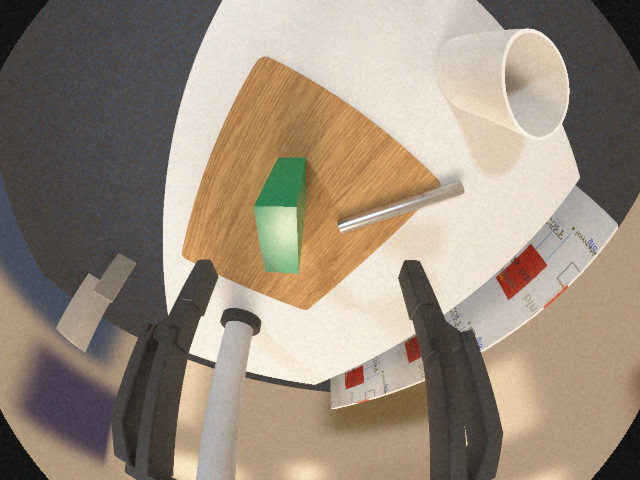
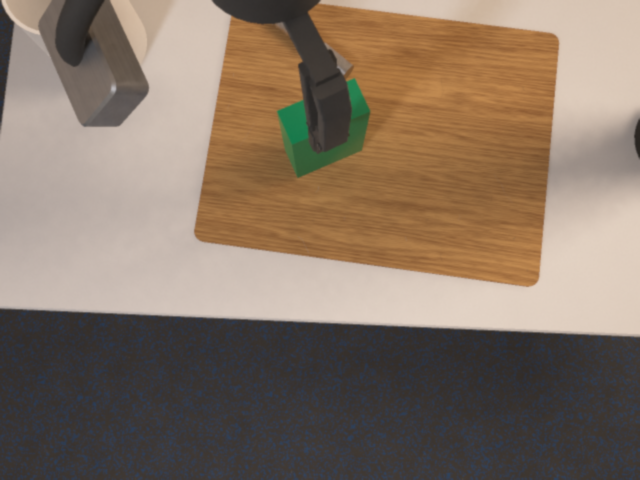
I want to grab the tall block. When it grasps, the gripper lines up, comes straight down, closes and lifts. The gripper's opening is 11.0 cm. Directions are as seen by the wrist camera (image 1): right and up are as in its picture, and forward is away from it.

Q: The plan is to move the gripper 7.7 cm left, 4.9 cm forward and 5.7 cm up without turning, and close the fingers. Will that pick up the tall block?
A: No
